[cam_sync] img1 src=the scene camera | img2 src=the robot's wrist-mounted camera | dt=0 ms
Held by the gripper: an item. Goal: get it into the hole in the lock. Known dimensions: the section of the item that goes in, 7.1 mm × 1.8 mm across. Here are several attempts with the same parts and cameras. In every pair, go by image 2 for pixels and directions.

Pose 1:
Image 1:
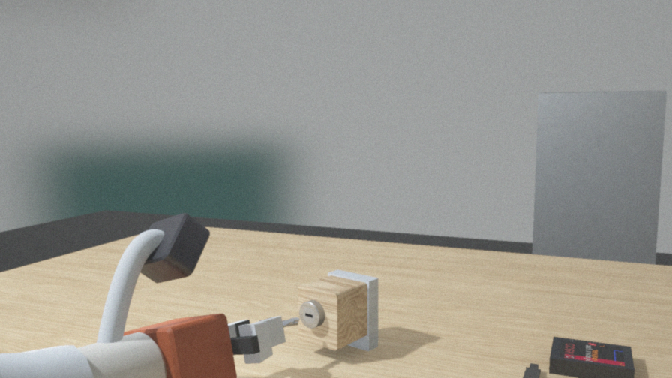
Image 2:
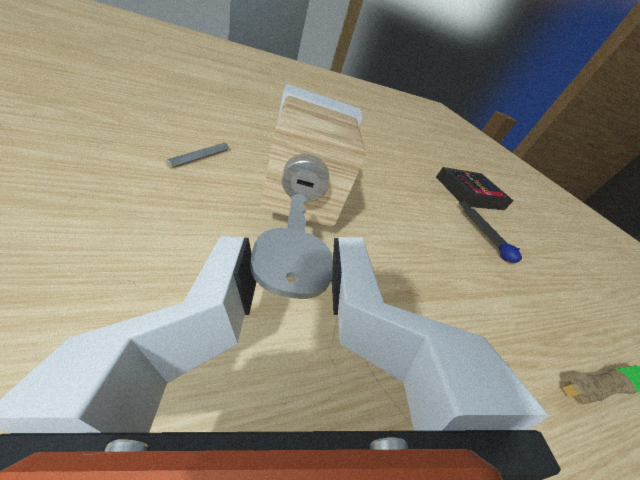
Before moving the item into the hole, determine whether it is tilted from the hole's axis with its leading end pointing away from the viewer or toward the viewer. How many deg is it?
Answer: 0.6 degrees toward
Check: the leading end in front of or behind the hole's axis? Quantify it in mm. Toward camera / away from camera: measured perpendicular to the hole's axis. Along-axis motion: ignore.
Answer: 0.1 mm in front
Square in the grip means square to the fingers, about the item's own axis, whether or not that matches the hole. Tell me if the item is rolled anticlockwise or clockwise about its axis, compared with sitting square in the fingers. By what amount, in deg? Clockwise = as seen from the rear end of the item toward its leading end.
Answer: 16.1 degrees clockwise
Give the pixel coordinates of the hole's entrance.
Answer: [305, 183]
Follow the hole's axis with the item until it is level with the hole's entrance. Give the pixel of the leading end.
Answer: [301, 182]
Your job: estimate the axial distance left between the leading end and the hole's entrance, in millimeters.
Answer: 10.7

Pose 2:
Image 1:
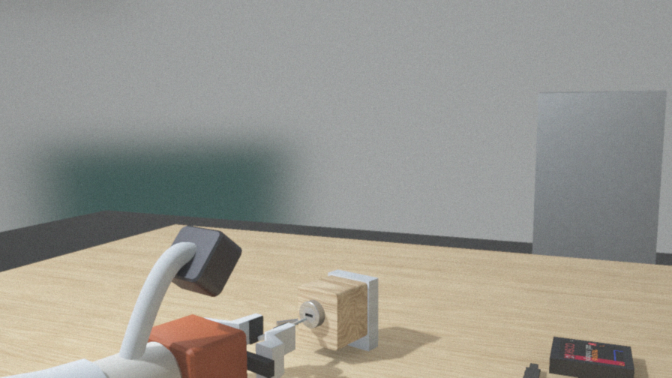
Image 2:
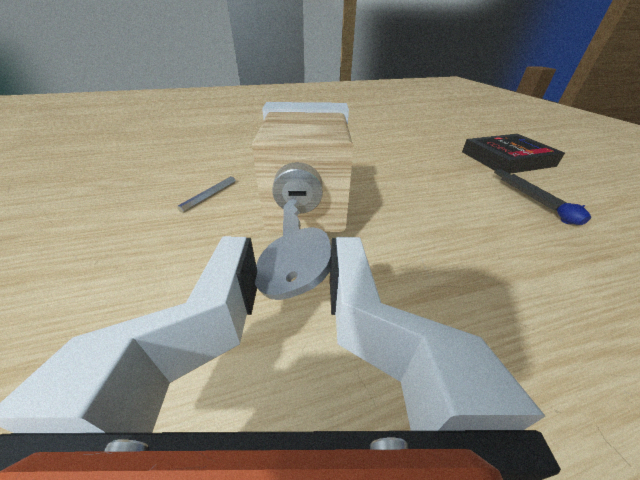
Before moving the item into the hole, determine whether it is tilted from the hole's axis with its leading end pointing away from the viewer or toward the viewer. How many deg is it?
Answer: 1.0 degrees away
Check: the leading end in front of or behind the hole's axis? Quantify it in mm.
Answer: 3.6 mm behind
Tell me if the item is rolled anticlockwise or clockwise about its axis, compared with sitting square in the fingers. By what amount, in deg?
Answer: 23.1 degrees anticlockwise
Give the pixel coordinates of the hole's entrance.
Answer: [297, 193]
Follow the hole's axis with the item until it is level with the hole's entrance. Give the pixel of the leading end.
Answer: [292, 199]
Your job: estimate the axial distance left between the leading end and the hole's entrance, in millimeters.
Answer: 1.2

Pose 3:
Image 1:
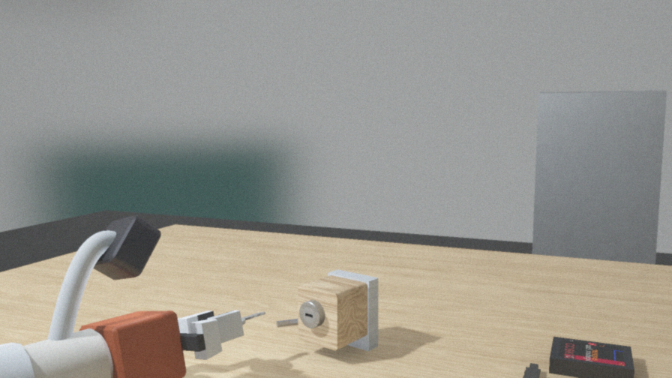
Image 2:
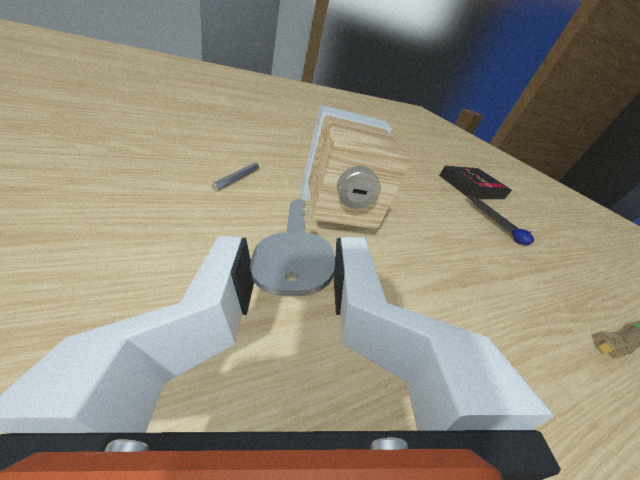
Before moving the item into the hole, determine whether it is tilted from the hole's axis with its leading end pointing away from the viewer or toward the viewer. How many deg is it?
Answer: 2.5 degrees away
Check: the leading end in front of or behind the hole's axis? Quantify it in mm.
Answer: 15.7 mm in front
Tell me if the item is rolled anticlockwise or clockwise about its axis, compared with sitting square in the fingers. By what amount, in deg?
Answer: 1.8 degrees clockwise
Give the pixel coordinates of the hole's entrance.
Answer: [360, 191]
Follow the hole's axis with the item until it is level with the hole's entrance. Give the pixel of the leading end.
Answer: [297, 181]
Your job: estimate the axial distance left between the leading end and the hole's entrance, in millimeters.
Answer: 17.6

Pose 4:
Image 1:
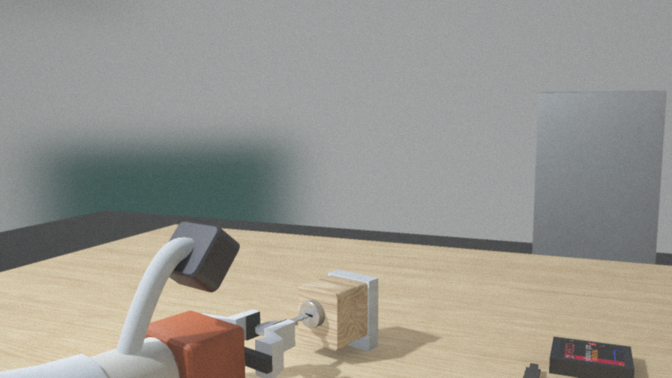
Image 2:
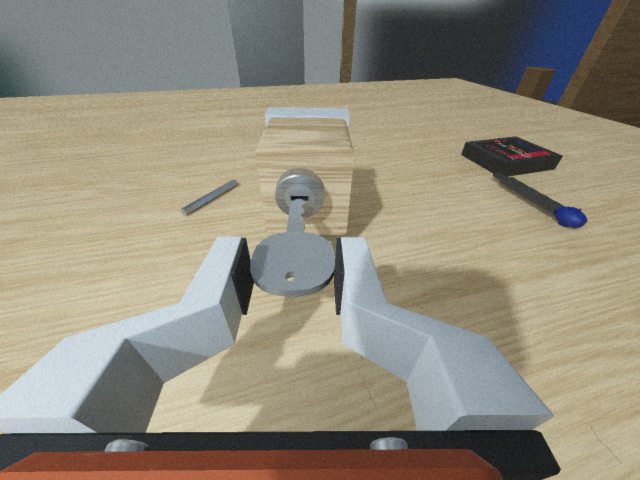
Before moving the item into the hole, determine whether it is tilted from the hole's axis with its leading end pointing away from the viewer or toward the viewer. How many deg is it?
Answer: 0.0 degrees
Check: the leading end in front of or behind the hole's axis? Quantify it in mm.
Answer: 0.0 mm
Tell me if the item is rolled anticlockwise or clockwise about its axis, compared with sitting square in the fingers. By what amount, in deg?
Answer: 0.0 degrees
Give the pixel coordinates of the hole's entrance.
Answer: [299, 198]
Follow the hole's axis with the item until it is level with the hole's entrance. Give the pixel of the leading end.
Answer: [299, 198]
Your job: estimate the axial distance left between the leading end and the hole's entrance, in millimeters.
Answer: 2.2

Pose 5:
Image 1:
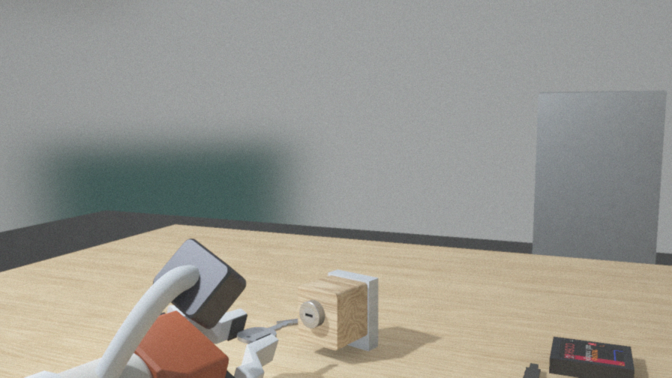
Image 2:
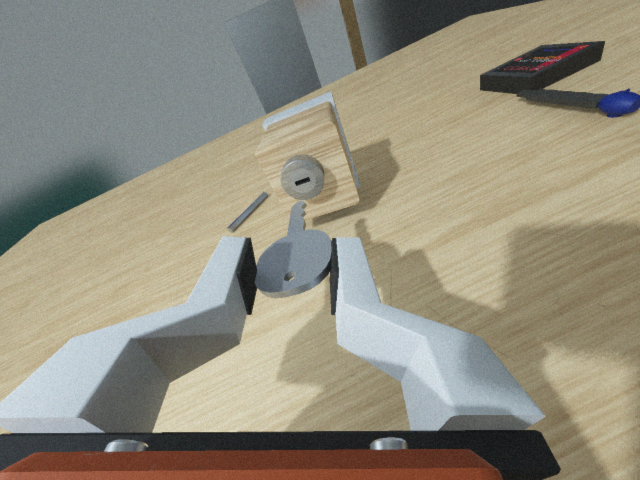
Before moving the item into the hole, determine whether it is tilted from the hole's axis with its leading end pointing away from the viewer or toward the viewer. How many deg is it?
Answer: 0.3 degrees away
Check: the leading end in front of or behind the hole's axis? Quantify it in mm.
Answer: 0.0 mm
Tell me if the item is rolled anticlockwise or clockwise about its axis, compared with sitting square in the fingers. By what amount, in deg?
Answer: 21.4 degrees anticlockwise
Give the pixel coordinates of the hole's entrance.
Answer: [302, 181]
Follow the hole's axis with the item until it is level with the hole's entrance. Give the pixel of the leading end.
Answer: [302, 181]
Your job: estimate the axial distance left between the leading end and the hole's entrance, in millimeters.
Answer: 20.3

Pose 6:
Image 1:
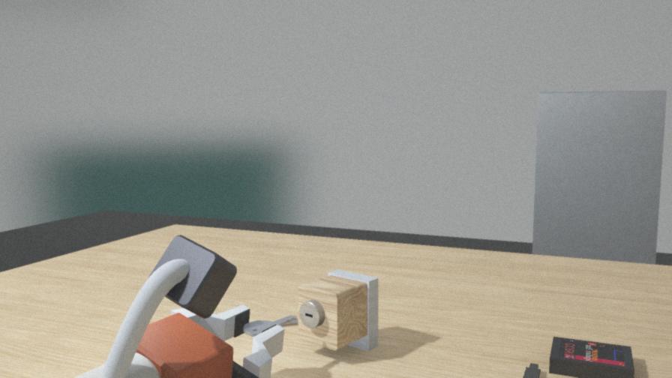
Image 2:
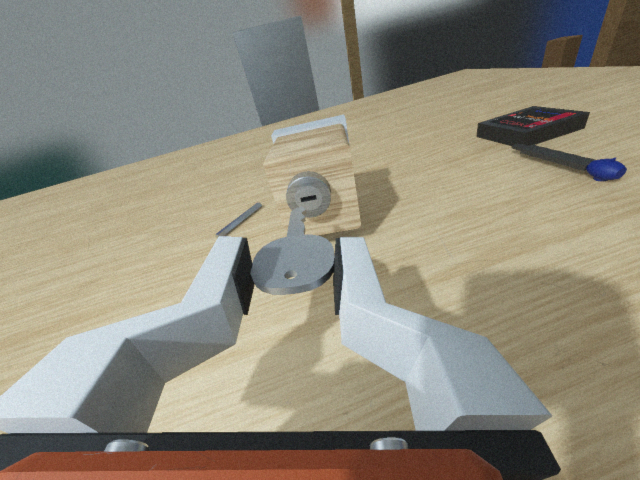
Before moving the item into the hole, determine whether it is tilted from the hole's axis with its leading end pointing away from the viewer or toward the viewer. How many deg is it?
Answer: 1.4 degrees away
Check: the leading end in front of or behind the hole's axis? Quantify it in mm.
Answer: 0.3 mm in front
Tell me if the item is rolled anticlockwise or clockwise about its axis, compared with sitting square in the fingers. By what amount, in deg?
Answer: 8.6 degrees anticlockwise
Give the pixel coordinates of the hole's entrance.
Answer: [308, 198]
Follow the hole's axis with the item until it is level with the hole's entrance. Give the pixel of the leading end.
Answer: [301, 197]
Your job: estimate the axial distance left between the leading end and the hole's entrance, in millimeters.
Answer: 12.1
